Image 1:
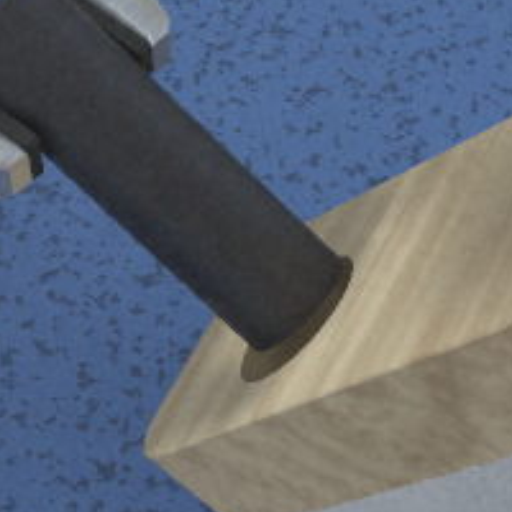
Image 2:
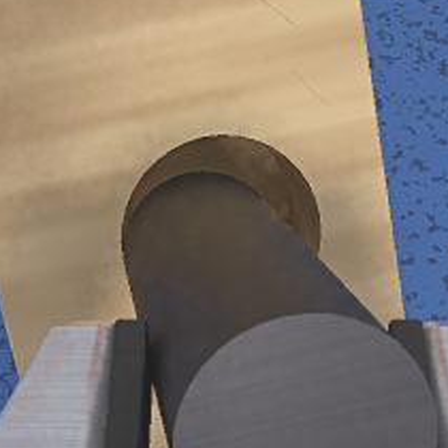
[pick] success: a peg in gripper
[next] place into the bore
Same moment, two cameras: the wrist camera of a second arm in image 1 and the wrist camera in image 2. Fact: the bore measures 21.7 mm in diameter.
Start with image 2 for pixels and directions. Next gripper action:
Tilt the peg's back end 3° right, pivoting on its tip. Shift the peg 2.2 mm right. Then push it straight in.
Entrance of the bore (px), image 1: [295, 318]
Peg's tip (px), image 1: [297, 304]
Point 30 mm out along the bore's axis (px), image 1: [127, 174]
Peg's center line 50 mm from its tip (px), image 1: [23, 45]
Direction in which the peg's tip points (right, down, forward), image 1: [0.71, 0.66, 0.25]
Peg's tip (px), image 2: [202, 251]
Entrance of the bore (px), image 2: [222, 237]
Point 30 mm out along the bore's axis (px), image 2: [286, 311]
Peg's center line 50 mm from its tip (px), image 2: [289, 411]
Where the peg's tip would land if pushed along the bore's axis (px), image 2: [202, 250]
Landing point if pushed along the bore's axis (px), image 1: [300, 306]
